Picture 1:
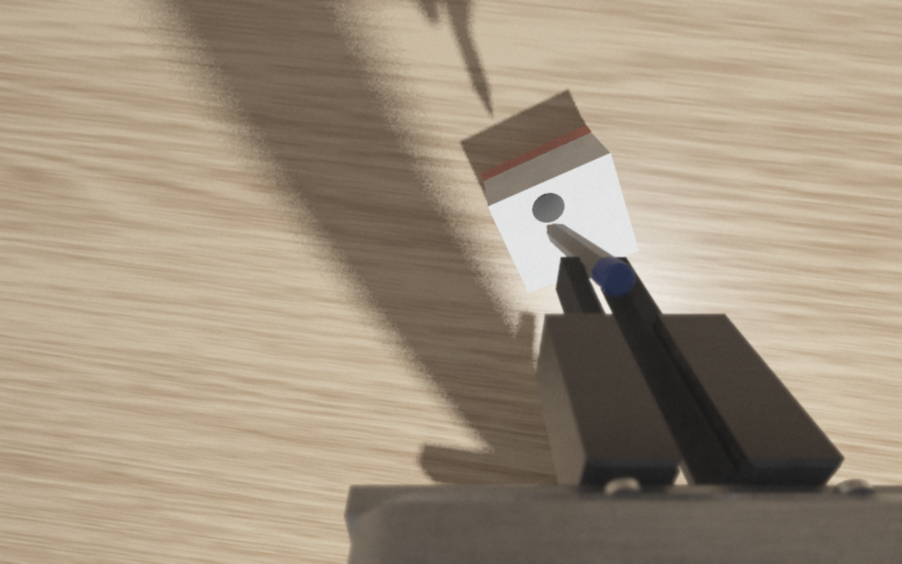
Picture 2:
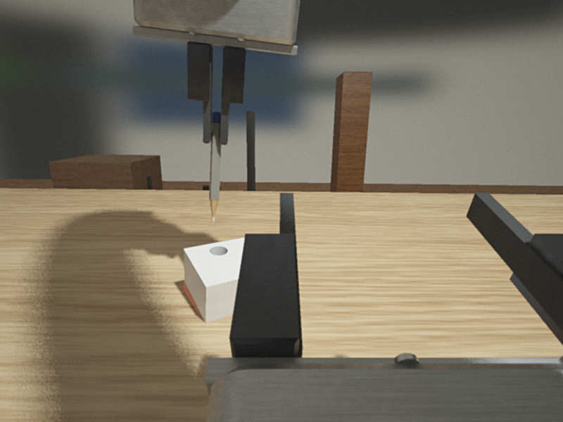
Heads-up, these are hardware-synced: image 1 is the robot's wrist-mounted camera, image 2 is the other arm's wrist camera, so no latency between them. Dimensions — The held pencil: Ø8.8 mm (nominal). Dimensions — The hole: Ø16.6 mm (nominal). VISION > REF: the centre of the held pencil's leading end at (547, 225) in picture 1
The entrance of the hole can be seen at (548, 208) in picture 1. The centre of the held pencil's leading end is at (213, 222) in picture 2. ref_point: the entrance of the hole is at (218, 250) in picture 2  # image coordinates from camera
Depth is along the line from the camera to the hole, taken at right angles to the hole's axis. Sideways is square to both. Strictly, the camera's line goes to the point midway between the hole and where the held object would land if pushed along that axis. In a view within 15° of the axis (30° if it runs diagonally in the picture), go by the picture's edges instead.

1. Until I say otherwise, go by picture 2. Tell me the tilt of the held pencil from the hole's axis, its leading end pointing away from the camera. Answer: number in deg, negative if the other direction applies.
-18

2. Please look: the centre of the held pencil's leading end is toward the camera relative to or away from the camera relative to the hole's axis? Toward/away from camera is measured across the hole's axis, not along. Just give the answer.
Away

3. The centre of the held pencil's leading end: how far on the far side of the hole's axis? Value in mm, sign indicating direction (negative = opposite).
3.8

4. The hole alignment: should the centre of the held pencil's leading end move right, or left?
Right

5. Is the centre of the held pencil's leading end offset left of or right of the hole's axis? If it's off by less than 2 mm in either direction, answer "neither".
Left

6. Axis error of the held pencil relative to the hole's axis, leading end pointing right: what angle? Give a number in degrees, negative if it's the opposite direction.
0
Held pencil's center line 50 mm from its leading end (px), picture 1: (575, 246)
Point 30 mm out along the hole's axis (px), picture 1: (560, 235)
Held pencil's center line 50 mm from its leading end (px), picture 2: (215, 164)
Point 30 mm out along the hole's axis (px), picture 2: (219, 220)
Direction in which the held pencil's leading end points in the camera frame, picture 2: [-0.06, 0.99, 0.10]
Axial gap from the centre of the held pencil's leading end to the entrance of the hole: 26.4 mm
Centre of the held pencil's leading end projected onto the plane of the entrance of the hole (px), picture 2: (212, 248)
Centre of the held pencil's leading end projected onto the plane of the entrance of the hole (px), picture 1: (537, 201)

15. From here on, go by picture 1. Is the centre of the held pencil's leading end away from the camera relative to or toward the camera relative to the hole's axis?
Toward

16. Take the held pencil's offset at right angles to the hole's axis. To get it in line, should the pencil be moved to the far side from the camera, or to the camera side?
To the far side from the camera, 5.6 mm.
